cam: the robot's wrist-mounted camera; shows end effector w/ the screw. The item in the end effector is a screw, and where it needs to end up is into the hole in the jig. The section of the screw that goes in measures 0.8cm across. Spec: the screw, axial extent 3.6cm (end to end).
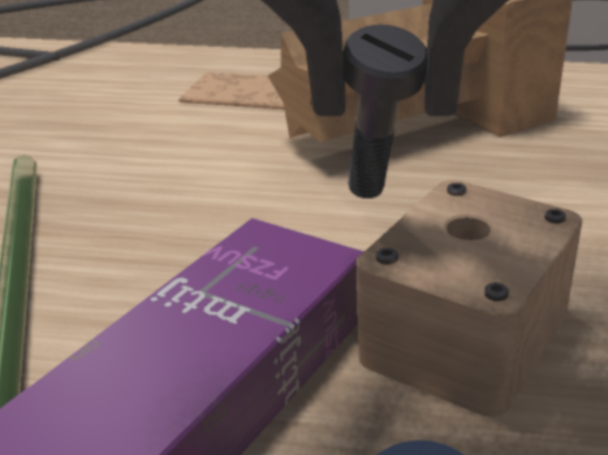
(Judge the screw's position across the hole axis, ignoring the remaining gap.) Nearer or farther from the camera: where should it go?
nearer
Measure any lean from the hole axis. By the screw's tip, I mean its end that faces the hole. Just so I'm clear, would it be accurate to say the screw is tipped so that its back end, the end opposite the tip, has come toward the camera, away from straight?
Yes
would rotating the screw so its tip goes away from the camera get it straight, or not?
no
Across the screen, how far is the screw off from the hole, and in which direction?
21.9 mm to the left
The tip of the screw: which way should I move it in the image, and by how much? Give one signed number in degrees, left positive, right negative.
-8°
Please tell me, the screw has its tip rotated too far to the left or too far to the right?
Too far to the left.
